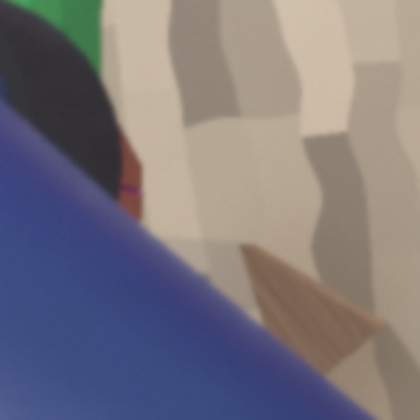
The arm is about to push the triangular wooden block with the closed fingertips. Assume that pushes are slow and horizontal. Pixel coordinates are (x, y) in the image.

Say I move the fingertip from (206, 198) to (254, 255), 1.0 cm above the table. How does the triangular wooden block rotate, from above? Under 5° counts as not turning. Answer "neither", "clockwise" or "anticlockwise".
neither
